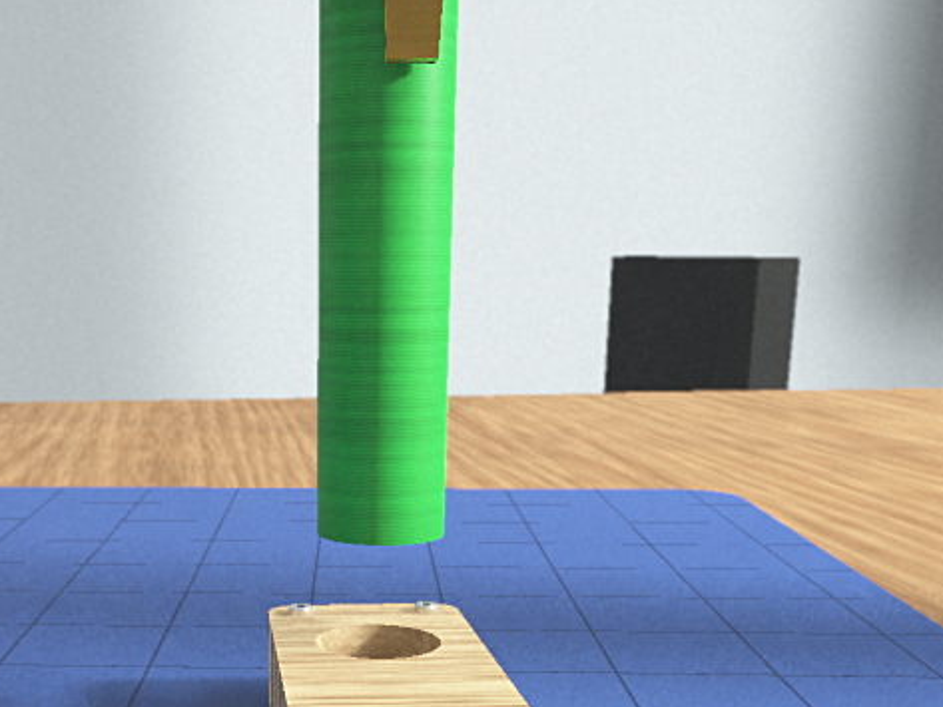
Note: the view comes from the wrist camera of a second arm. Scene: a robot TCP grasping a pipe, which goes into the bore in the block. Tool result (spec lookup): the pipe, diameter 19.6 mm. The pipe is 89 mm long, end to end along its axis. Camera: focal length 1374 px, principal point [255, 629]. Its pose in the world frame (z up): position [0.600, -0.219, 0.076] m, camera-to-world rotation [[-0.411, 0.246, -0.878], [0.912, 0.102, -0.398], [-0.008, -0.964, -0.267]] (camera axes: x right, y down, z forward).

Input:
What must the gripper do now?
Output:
It's lined up and straight, so slide it straight in.

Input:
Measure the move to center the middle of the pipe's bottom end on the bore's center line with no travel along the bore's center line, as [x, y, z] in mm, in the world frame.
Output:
[0.1, 0.0, 0.0]
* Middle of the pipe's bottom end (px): [379, 532]
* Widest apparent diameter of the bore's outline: 126 px
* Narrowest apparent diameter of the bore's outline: 34 px
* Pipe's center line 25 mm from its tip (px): [382, 369]
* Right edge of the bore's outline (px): [441, 642]
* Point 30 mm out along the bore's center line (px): [381, 452]
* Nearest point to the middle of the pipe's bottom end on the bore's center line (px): [379, 533]
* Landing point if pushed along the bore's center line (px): [378, 640]
